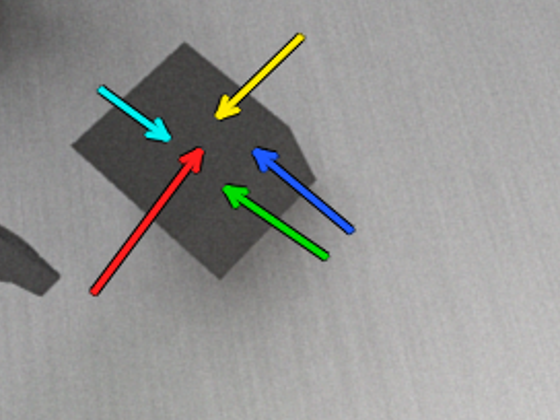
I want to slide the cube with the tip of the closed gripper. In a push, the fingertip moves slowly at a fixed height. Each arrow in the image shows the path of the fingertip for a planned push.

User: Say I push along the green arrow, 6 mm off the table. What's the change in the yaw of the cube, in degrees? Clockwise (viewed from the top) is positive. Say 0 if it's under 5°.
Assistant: 0
